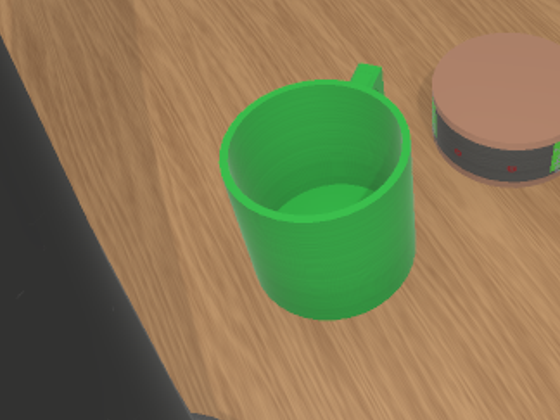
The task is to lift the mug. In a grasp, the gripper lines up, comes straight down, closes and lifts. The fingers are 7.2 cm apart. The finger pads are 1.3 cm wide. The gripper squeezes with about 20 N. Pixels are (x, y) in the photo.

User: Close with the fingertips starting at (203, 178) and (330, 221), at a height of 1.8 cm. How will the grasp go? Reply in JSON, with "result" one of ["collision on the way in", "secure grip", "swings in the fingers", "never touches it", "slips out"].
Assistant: {"result": "secure grip"}
